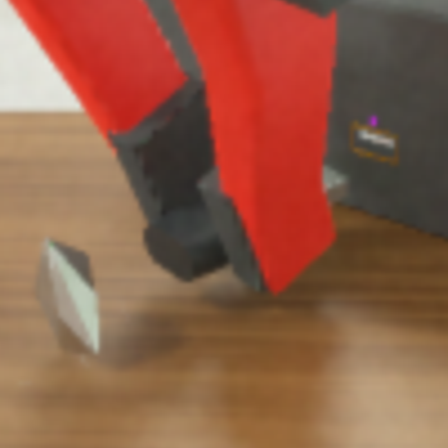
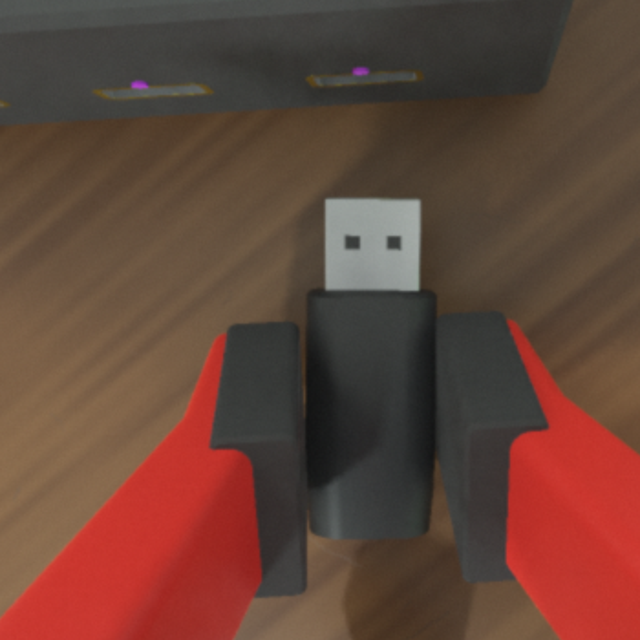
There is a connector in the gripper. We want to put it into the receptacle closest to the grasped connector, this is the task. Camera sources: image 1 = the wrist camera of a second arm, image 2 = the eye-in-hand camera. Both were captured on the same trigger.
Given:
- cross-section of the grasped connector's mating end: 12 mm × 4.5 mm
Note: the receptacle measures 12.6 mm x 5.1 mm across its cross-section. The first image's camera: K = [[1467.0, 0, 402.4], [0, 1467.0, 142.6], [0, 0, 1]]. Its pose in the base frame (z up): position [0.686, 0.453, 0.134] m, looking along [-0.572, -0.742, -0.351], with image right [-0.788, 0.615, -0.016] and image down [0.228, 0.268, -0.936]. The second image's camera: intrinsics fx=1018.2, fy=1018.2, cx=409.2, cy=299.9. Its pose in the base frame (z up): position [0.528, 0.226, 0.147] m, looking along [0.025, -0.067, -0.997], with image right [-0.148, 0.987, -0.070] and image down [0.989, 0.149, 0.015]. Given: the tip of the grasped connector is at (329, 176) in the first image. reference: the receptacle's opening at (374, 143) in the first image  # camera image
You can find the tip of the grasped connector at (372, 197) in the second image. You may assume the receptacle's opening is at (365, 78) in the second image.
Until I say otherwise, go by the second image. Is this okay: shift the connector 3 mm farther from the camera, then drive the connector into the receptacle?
Not yet. That move goes the wrong way. Tilt the connector's tail end 3° right and 5° closer to the camera, pivoting on its tip. Twist it 9° counterclockwise, as seen from its tail end. Move the connector 3 mm closer to the camera. Then push it straight in.
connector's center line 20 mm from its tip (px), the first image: (259, 209)
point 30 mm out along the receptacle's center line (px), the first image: (278, 183)
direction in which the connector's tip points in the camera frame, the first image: [0.70, -0.34, 0.63]
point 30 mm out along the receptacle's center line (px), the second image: (376, 317)
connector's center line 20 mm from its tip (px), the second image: (371, 351)
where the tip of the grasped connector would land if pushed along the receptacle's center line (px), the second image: (367, 83)
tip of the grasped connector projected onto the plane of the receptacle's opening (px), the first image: (374, 157)
